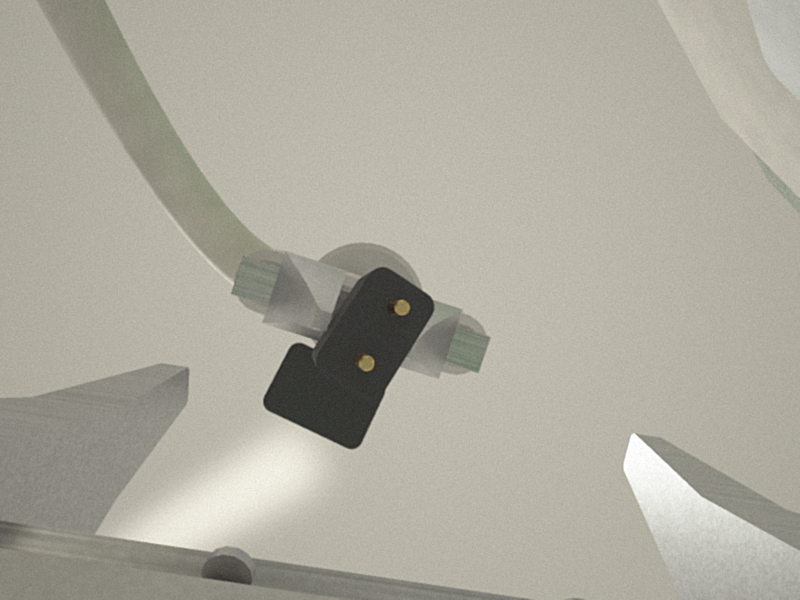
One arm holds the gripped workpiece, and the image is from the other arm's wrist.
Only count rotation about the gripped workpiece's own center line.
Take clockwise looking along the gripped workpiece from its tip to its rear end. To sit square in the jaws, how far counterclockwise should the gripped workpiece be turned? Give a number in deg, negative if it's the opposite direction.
+15
